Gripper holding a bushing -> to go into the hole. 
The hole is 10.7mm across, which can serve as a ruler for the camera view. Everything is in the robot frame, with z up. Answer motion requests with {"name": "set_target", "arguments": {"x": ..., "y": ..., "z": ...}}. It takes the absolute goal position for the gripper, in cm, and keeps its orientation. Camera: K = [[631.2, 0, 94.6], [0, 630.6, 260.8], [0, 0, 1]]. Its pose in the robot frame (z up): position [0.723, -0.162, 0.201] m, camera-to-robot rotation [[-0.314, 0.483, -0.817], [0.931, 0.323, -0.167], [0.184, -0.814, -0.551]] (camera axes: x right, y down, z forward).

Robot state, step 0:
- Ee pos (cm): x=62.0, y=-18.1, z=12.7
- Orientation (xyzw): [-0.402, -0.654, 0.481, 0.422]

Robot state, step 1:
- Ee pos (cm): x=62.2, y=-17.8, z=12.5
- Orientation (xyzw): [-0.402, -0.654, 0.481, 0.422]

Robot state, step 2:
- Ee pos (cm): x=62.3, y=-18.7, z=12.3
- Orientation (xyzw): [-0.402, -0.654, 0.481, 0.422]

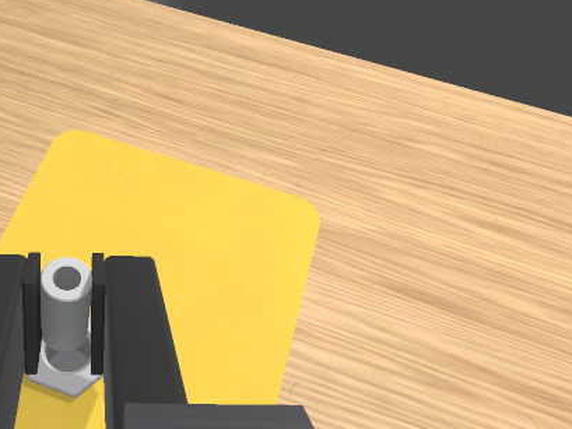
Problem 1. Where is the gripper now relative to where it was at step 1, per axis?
x=0.1, y=-0.9, z=-0.2
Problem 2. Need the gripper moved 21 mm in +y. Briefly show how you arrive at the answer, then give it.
Now at x=62.3, y=-18.7, z=12.3
Move by x=0.0, y=2.1, z=0.0
x: 62.3 + 0.0 = 62.3
y: -18.7 + 2.1 = -16.6
z: 12.3 + 0.0 = 12.3
Answer: {"name": "set_target", "arguments": {"x": 62.3, "y": -16.6, "z": 12.3}}
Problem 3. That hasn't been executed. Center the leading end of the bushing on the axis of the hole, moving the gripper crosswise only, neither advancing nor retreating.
{"name": "set_target", "arguments": {"x": 62.2, "y": -18.7, "z": 12.3}}
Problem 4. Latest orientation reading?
[-0.402, -0.654, 0.481, 0.422]
